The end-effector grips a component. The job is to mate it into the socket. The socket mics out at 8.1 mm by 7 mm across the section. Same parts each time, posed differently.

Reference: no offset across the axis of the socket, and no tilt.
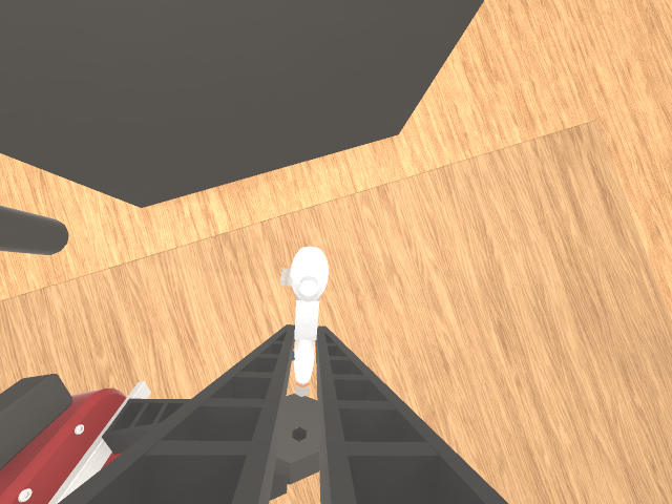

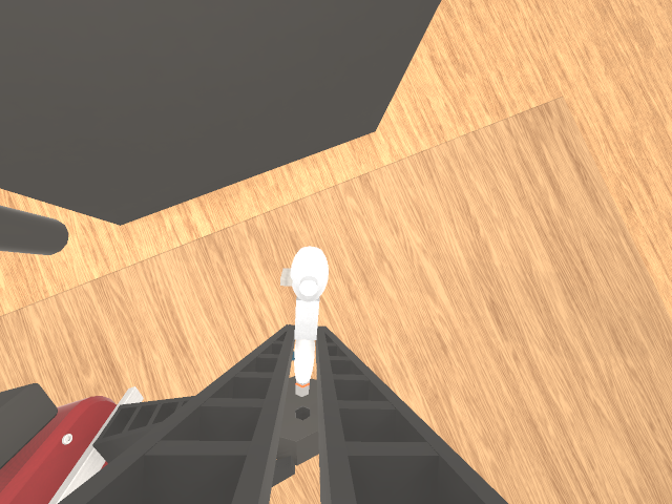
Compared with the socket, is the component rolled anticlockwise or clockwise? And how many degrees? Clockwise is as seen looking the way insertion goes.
4 deg clockwise

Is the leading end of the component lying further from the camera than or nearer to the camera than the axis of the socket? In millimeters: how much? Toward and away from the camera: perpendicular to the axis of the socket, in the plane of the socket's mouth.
0.1 mm nearer

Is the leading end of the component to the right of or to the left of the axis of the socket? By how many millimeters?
0.0 mm

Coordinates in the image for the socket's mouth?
(302,412)

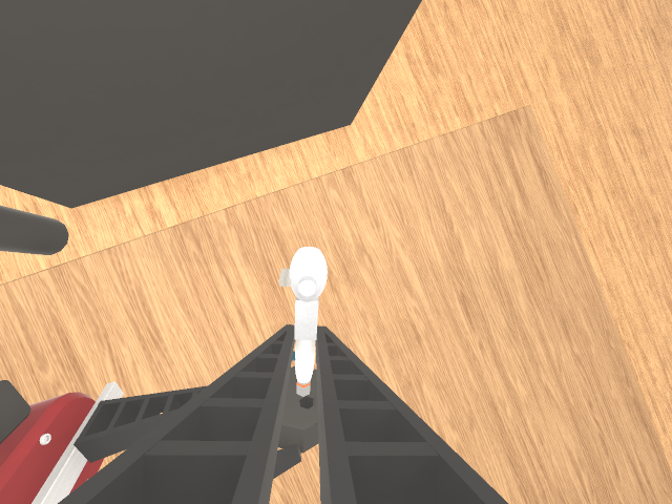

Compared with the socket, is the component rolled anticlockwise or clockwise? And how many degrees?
10 deg clockwise

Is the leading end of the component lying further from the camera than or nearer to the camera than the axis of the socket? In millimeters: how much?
2.9 mm nearer

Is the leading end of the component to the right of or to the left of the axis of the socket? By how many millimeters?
2.1 mm left

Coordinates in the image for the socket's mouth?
(307,401)

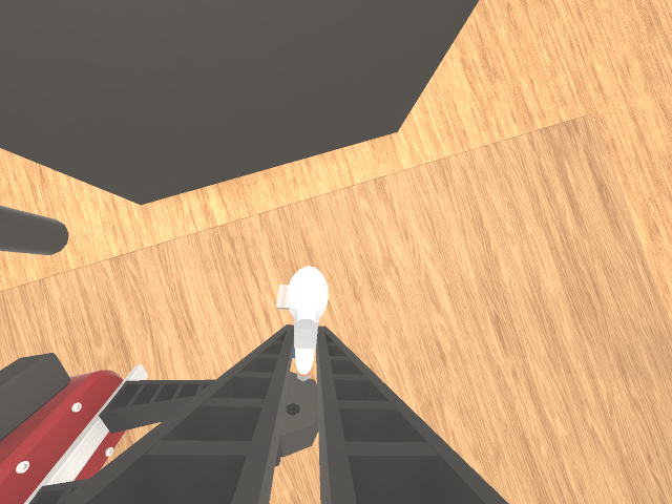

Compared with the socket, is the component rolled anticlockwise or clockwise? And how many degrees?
0 deg

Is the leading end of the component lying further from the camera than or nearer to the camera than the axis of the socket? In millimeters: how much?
3.8 mm further

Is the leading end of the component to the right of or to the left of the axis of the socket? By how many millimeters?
4.6 mm right

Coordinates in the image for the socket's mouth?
(292,408)

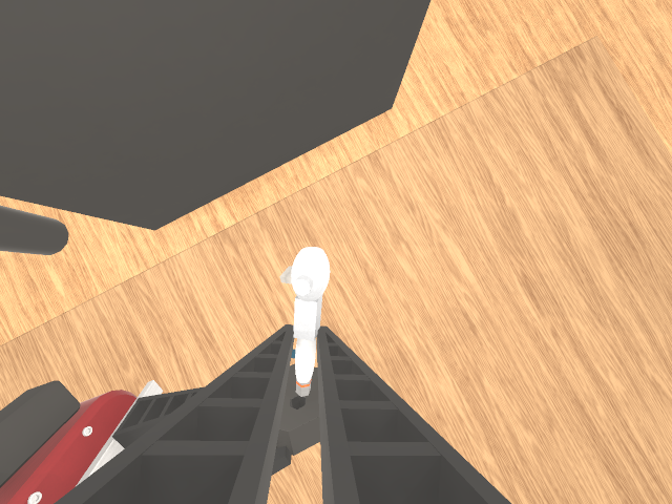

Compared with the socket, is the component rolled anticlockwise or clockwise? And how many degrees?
14 deg clockwise

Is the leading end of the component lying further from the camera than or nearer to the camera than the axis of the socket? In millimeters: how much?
1.5 mm further

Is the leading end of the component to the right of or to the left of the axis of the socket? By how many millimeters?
3.4 mm right

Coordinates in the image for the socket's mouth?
(297,401)

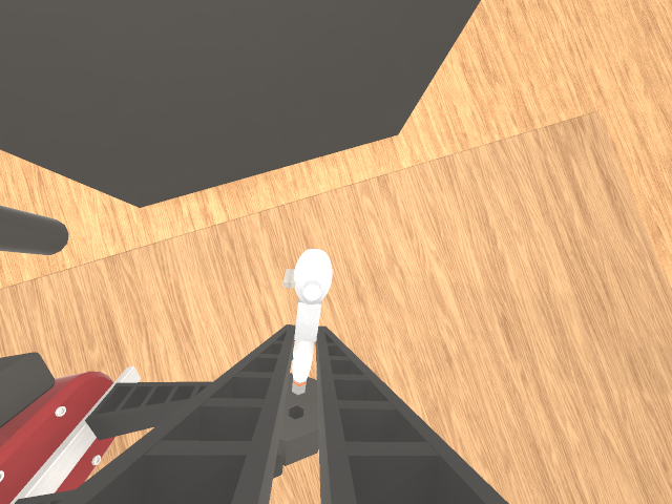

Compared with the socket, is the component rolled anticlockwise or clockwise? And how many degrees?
0 deg

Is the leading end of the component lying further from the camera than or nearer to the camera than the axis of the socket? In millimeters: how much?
5.3 mm further

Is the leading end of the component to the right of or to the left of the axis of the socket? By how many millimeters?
0.4 mm right

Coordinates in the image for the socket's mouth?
(296,411)

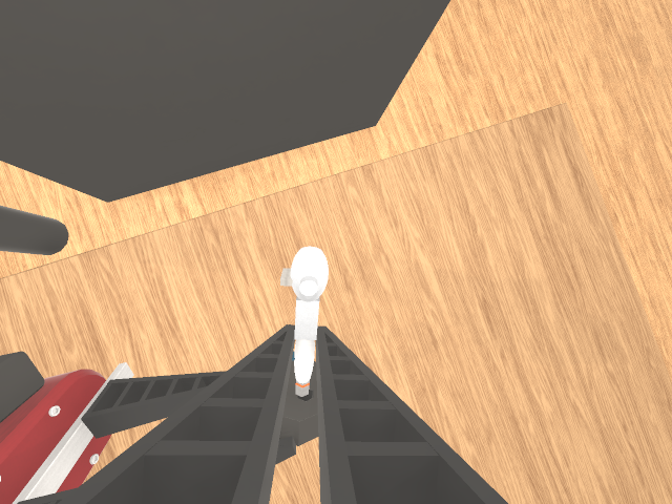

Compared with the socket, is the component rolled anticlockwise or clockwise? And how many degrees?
5 deg clockwise

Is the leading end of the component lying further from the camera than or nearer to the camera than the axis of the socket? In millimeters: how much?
0.9 mm nearer

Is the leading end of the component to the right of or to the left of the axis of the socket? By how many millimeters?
1.8 mm left

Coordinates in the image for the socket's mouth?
(305,393)

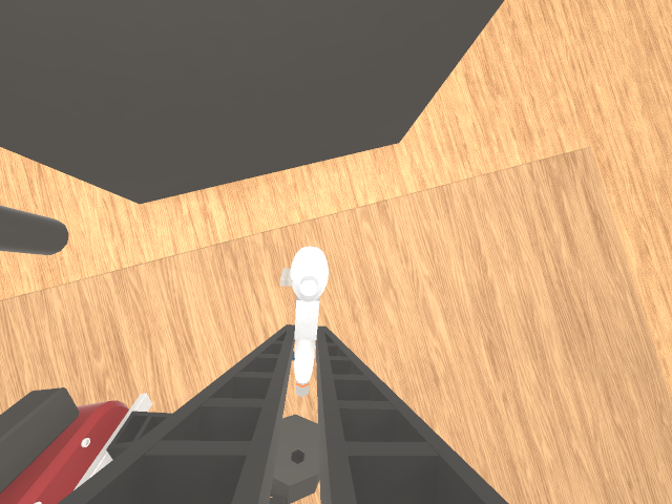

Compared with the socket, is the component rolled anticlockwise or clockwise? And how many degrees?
1 deg anticlockwise

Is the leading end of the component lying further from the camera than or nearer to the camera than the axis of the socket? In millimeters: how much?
2.3 mm nearer

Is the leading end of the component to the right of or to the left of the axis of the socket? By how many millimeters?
2.2 mm left

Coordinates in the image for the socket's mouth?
(298,456)
